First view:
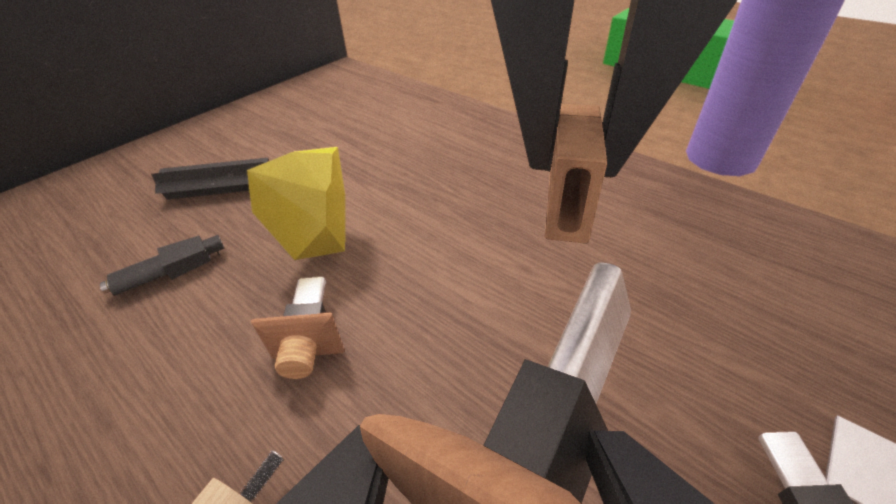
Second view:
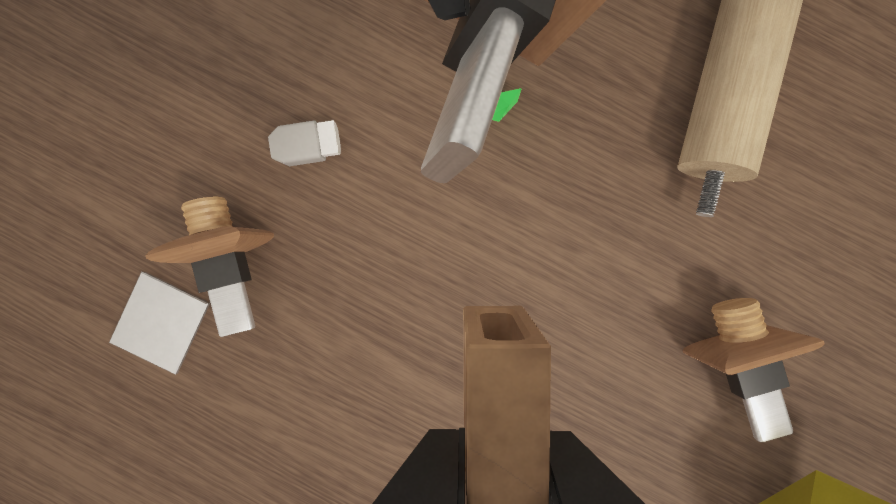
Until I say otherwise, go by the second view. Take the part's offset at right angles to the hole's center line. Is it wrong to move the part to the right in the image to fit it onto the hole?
No

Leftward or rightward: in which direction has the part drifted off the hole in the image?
Leftward

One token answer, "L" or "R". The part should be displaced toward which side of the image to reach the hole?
R

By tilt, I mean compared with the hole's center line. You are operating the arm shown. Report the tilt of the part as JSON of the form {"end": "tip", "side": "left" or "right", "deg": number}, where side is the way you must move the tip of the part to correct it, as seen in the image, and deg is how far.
{"end": "tip", "side": "right", "deg": 17}

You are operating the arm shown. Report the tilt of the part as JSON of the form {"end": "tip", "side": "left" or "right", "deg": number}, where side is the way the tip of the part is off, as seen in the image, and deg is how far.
{"end": "tip", "side": "left", "deg": 17}

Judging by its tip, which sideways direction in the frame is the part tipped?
Left

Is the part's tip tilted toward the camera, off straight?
Yes.

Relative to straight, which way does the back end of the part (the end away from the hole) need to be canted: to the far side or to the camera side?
Camera side

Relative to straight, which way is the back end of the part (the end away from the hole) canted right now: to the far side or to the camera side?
Far side

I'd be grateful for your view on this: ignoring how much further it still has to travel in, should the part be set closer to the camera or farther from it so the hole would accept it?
closer
